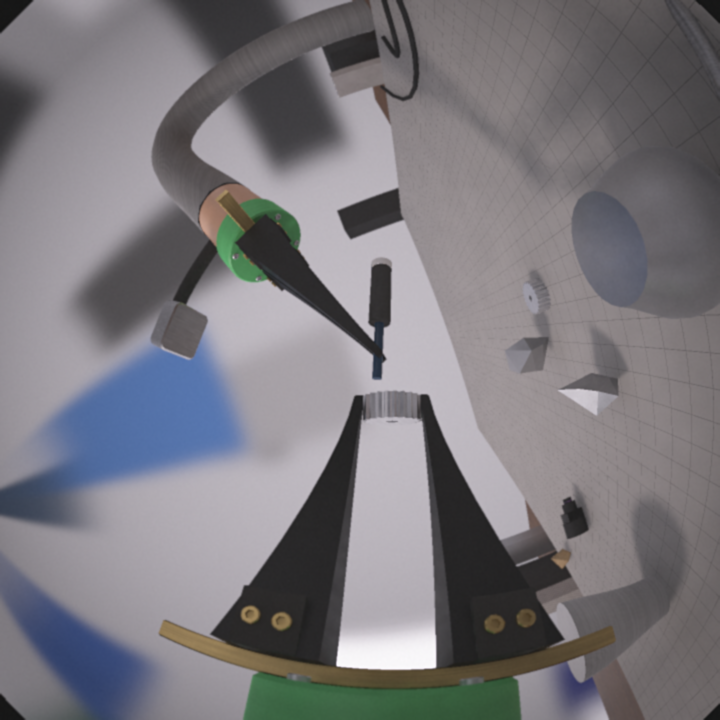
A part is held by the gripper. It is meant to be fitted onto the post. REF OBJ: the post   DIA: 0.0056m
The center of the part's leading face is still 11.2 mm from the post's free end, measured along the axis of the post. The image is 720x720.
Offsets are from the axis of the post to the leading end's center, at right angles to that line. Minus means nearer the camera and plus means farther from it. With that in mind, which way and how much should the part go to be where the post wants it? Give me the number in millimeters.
+4.9 mm
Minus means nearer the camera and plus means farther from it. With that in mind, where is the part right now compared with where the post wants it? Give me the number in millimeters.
-4.9 mm
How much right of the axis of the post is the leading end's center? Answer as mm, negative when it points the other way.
+8.4
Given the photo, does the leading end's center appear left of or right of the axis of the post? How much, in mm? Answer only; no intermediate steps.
right, 8.4 mm
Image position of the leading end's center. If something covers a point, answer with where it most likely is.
[391, 397]
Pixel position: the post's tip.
[376, 378]
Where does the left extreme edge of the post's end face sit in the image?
[371, 378]
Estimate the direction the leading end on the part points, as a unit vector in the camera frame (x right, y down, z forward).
[0.02, -0.95, 0.32]
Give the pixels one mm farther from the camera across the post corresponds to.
0.5
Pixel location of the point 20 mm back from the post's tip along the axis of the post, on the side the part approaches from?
[375, 414]
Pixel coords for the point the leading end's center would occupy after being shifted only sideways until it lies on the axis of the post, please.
[376, 398]
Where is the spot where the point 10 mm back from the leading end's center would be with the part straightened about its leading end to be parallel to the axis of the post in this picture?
[391, 416]
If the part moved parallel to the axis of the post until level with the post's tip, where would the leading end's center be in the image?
[392, 376]
